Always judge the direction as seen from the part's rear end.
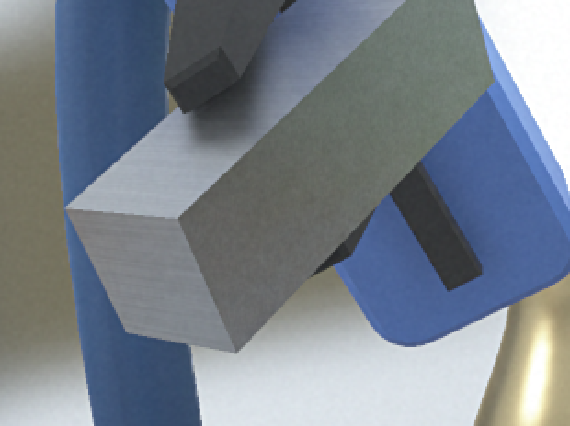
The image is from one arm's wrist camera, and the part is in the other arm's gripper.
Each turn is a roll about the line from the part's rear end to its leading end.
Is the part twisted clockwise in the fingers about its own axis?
No

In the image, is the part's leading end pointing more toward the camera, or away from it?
Toward

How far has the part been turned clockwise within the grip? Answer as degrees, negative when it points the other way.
-16
